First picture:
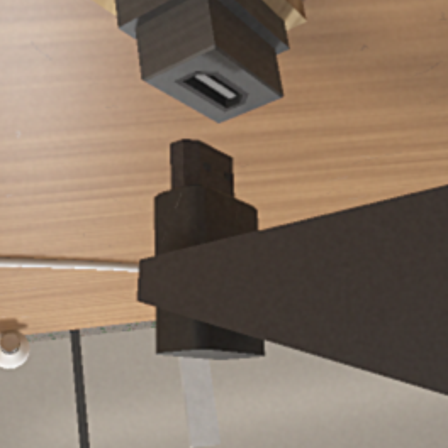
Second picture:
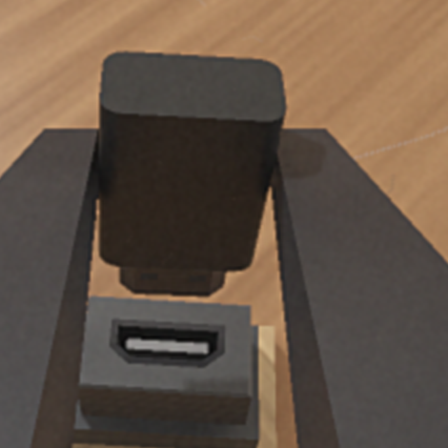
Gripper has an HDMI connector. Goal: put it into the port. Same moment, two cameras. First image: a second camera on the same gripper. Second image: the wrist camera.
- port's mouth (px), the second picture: (167, 343)
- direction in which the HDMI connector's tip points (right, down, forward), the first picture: [-0.02, -0.97, 0.24]
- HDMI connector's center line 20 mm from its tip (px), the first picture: (209, 265)
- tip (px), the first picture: (205, 151)
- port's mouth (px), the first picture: (216, 90)
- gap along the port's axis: 10.0 mm

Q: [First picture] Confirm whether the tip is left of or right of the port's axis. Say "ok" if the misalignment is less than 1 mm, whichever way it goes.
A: left

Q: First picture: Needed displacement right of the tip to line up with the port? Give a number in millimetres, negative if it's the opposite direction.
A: 3.4
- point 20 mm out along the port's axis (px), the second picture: (169, 267)
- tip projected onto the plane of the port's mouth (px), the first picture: (198, 98)
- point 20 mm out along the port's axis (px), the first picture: (234, 199)

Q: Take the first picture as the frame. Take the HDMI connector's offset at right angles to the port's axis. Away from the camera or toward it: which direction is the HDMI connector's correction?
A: Toward the camera.
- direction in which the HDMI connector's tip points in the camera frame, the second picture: [-0.08, 0.69, 0.72]
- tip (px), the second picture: (171, 283)

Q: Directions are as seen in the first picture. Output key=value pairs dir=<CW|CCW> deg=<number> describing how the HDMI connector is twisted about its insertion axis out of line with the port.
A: dir=CCW deg=3.0
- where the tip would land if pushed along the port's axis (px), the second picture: (170, 319)

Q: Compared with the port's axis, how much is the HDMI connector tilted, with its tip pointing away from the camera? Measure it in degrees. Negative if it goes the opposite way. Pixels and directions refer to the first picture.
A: -0.5

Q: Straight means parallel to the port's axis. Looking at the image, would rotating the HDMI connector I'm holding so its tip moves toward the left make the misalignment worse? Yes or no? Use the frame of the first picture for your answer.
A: No

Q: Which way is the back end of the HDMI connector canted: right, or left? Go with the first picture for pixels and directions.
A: It's canted left.

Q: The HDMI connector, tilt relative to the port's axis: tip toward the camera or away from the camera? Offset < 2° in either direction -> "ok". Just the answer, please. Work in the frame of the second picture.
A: toward

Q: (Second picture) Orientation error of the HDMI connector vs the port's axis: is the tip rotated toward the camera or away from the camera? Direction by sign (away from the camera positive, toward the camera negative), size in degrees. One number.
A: -5.5
